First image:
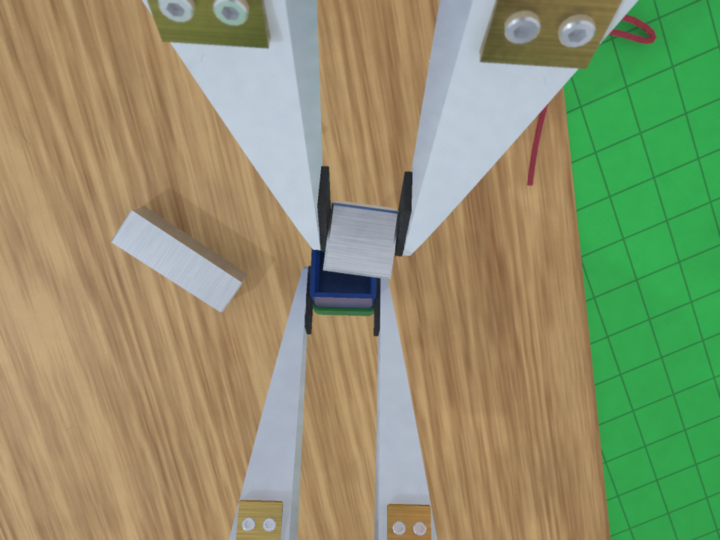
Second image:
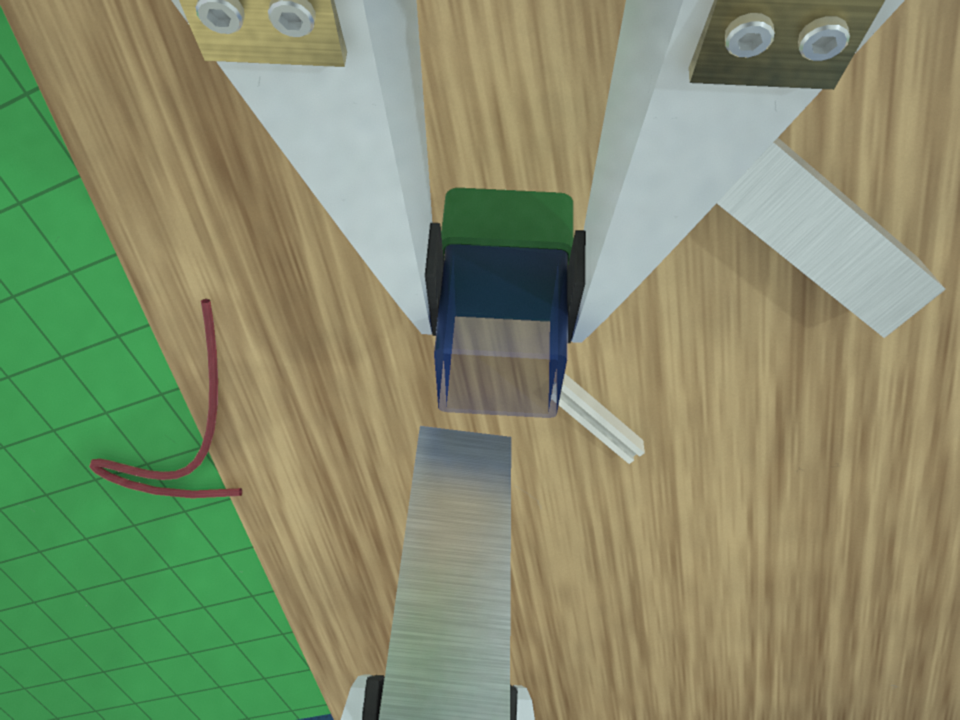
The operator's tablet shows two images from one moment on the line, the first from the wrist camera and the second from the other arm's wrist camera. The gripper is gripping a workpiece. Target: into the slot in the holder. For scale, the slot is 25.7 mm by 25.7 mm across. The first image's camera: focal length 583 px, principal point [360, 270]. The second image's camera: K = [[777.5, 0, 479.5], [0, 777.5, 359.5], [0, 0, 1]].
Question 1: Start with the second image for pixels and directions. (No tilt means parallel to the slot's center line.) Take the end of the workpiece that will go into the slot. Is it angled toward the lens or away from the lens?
Away from the lens
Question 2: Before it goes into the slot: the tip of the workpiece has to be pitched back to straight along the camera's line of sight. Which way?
Toward the lens
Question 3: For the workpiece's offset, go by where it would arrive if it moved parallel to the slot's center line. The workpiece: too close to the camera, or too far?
Too far
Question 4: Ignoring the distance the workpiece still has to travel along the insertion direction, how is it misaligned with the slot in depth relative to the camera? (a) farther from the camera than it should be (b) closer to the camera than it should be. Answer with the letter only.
a
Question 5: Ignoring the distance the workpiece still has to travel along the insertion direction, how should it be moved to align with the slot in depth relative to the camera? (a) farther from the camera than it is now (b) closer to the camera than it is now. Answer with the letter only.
b
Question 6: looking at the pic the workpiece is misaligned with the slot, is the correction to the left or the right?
to the right
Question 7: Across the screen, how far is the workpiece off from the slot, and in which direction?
7.9 mm to the left
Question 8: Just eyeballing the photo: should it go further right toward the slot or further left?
It should go further right.
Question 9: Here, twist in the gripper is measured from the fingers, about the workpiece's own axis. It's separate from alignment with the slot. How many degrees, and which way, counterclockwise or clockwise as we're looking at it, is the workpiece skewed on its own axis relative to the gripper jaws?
4 degrees clockwise
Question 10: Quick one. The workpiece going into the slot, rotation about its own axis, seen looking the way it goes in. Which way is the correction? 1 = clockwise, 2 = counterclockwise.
2
